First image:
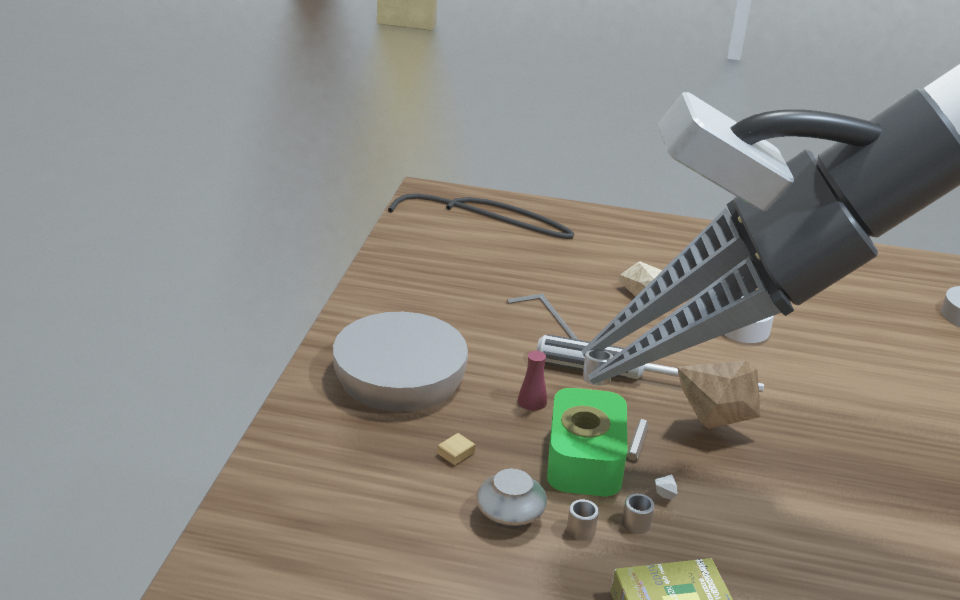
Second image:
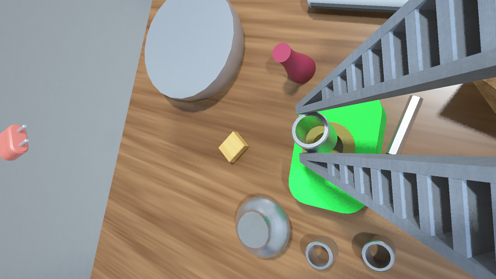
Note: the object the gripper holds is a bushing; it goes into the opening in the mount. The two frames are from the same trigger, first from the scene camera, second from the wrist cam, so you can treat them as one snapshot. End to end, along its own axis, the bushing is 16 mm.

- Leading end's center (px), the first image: (596, 379)
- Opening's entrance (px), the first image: (585, 420)
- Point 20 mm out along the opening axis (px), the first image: (589, 393)
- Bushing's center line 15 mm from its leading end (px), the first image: (599, 356)
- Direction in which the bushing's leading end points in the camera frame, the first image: [-0.06, 0.93, 0.37]
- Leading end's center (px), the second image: (319, 138)
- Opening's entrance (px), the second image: (327, 147)
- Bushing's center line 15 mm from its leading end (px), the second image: (310, 130)
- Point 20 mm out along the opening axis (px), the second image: (316, 145)
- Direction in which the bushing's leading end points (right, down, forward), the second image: [0.46, 0.24, 0.85]
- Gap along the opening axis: 28.8 mm
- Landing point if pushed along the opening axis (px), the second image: (333, 143)
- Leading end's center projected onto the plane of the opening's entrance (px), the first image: (591, 417)
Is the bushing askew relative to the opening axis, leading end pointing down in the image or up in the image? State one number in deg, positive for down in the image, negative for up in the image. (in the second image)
10
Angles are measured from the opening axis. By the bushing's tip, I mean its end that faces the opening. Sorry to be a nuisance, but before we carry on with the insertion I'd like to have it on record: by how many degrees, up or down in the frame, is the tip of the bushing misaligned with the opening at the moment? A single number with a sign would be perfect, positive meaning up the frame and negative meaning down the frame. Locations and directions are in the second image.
-10°
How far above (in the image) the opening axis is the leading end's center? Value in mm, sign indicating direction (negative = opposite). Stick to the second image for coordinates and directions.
2.5
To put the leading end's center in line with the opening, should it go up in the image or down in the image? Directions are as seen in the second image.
Down
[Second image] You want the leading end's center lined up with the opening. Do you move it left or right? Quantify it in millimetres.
Left, 3.8 mm
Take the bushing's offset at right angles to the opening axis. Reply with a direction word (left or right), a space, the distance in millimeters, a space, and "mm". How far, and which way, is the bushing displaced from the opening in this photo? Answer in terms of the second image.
right 3.8 mm
